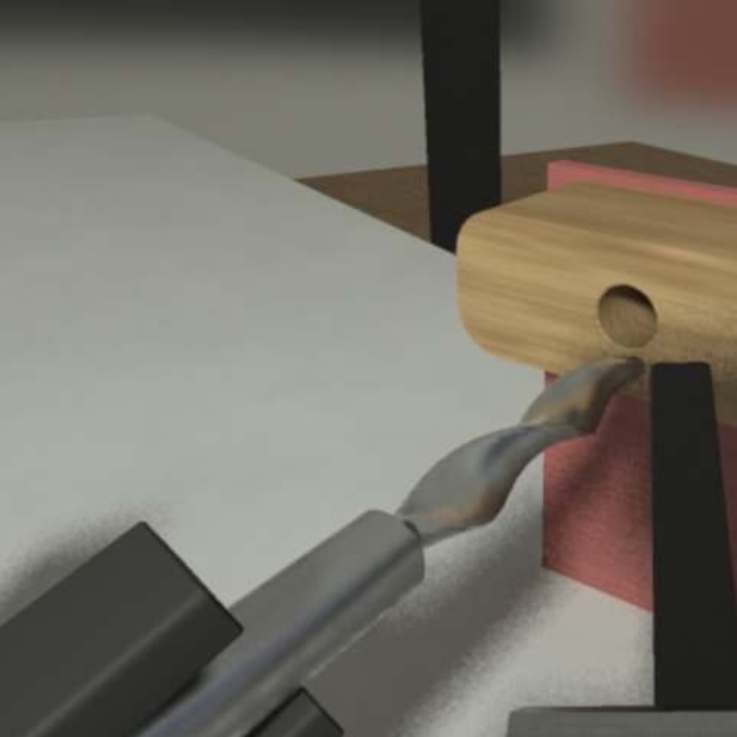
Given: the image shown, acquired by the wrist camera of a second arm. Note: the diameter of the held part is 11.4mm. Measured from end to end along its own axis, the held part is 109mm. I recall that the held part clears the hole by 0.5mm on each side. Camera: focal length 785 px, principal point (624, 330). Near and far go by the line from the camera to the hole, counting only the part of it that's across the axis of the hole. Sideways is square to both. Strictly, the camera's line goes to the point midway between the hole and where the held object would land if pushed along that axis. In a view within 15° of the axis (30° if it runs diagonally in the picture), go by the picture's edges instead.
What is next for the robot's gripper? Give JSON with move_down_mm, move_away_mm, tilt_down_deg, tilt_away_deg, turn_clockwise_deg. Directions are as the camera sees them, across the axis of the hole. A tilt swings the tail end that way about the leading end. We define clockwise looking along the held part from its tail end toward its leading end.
{"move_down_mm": -7.5, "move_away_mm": -6.9, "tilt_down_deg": 0, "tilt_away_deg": 0, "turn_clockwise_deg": 0}
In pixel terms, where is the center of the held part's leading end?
(620, 370)
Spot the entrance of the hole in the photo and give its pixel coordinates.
(625, 317)
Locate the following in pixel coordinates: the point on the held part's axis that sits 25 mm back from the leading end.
(548, 427)
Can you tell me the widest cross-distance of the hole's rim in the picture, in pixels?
67
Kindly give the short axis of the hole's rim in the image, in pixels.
55
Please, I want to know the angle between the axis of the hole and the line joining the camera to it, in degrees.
34.1
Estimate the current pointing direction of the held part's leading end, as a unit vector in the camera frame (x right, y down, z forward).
[0.47, -0.32, 0.82]
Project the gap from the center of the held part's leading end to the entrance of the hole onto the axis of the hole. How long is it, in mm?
1.6 mm
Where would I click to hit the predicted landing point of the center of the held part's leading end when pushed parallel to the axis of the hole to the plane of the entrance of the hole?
(624, 367)
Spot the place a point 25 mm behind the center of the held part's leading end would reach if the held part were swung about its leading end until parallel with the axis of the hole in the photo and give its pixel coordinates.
(548, 427)
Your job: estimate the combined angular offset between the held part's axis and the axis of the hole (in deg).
0.0
